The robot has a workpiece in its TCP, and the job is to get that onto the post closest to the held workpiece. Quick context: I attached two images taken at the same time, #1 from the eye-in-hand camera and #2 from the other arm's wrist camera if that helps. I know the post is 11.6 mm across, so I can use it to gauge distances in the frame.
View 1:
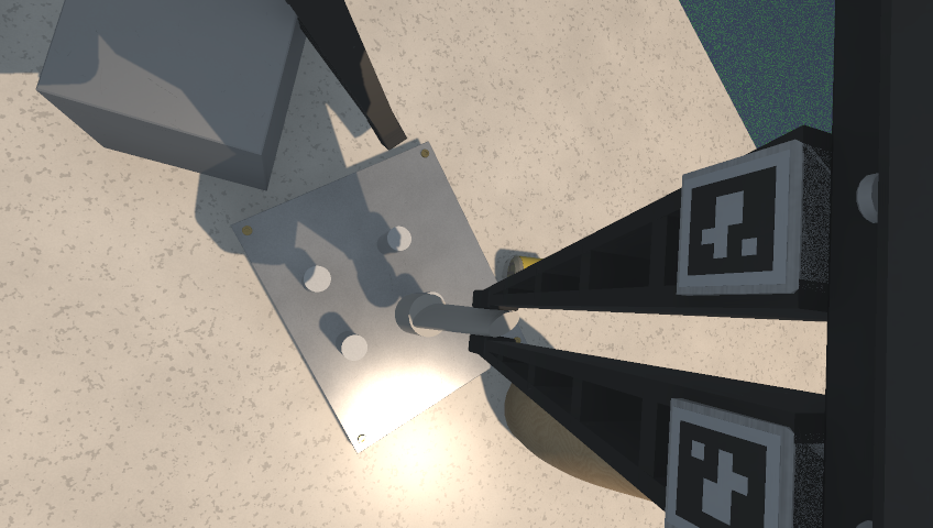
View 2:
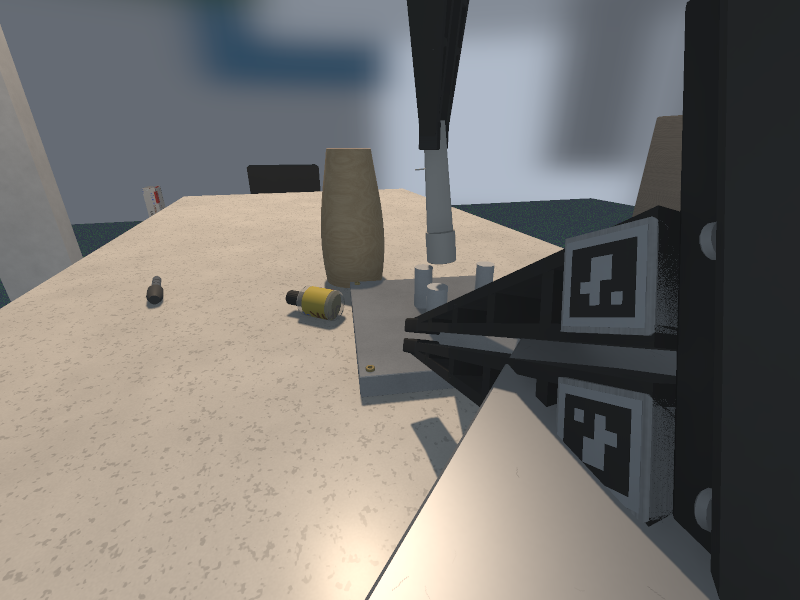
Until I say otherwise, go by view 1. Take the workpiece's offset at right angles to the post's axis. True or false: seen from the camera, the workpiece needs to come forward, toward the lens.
False
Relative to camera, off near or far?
Near
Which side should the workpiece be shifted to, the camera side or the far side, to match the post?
The far side, 10.1 mm.
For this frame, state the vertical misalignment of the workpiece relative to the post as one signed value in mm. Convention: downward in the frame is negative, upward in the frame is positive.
-5.1 mm
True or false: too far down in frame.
True
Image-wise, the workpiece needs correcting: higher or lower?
Higher
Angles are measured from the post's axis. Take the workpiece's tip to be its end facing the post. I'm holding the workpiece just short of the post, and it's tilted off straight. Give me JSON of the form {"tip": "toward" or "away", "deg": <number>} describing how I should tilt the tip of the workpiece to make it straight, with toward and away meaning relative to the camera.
{"tip": "away", "deg": 6.1}
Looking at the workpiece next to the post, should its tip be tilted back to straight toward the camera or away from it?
Its tip should be tilted back away from the camera.
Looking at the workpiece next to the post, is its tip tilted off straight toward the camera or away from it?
Its tip is tilted off toward the camera.
